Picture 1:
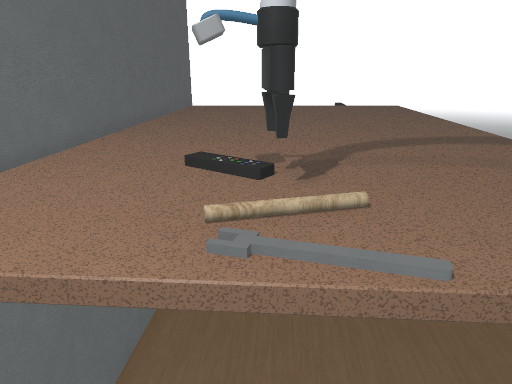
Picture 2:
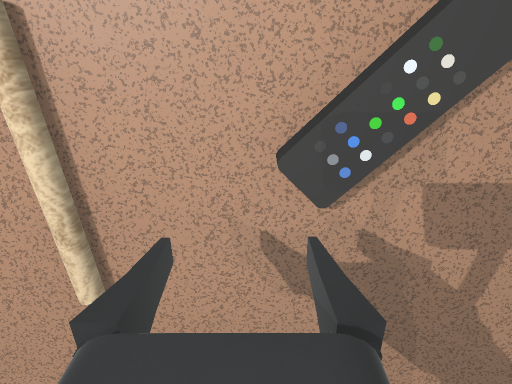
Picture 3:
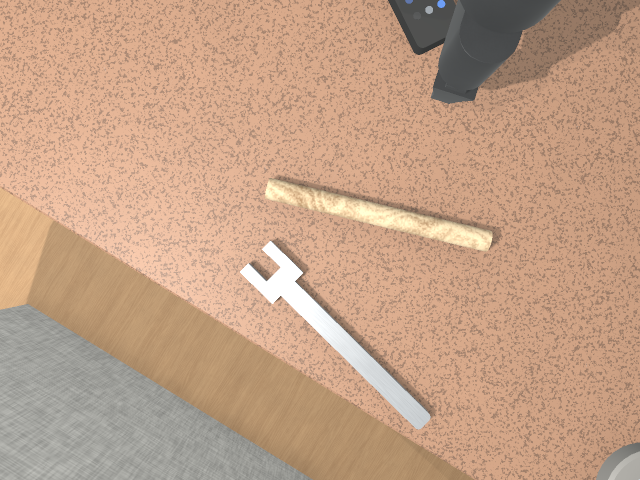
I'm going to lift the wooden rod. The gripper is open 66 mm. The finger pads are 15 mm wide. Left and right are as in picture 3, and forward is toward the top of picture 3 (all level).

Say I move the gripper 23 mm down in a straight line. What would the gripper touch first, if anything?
Nothing
